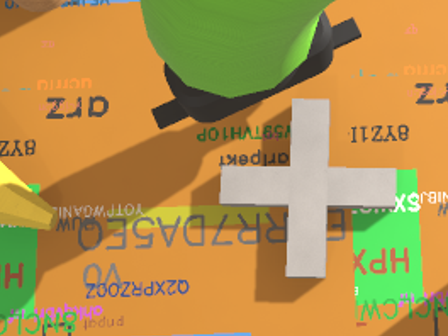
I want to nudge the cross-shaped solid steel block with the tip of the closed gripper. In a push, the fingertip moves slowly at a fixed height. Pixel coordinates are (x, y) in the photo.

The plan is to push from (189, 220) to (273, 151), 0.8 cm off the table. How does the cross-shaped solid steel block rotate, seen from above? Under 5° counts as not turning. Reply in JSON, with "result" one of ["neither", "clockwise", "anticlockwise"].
{"result": "clockwise"}
